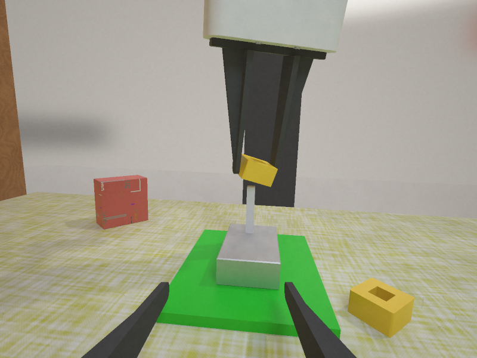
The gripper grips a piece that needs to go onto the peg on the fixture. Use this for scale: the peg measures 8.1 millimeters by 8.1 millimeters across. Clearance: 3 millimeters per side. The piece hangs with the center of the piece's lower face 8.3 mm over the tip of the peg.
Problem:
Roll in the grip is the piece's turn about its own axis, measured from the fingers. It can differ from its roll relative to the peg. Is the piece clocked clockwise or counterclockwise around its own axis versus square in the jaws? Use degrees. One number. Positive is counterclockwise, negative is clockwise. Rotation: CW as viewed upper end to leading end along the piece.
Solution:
-1

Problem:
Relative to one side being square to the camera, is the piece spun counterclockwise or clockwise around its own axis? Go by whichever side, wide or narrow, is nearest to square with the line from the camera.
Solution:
Counterclockwise

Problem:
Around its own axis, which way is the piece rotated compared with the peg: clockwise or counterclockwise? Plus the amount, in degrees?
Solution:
Counterclockwise, 22°

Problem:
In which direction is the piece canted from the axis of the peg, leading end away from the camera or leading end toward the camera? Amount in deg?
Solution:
Away, 2°

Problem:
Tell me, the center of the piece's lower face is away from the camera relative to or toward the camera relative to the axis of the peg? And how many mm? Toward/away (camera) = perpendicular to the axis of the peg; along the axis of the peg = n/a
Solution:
Can't tell exactly from this view: probably between 12.0 mm toward and 10.0 mm away. I'd look again from closer, or from another side.

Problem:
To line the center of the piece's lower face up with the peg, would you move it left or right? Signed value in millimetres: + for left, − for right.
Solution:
0.1

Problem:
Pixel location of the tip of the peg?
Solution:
(251, 186)

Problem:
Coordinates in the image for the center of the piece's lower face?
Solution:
(251, 178)

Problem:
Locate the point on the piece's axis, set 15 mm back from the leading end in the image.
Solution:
(256, 164)

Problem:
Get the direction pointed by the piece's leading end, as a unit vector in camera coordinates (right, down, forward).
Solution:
[-0.34, 0.92, 0.21]

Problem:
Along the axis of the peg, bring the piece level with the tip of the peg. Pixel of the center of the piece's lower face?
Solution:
(251, 186)

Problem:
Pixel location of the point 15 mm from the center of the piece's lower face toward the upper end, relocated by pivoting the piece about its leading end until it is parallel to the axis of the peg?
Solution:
(252, 163)

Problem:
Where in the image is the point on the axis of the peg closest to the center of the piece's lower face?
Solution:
(251, 178)
